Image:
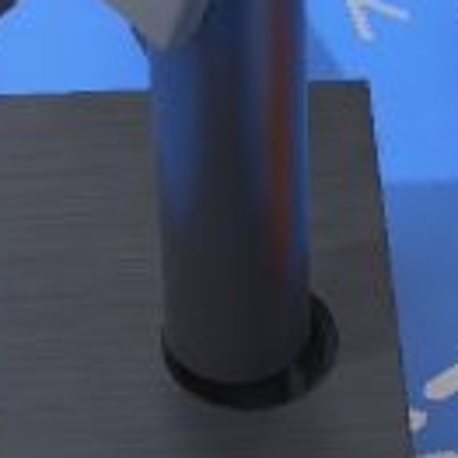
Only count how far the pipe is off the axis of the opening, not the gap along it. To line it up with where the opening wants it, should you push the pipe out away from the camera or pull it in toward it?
Pull in

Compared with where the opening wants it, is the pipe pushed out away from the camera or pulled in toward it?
Pushed out

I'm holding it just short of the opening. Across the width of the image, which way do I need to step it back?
To the right.

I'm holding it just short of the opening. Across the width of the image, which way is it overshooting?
To the left.

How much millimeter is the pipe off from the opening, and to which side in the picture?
1.5 mm to the left
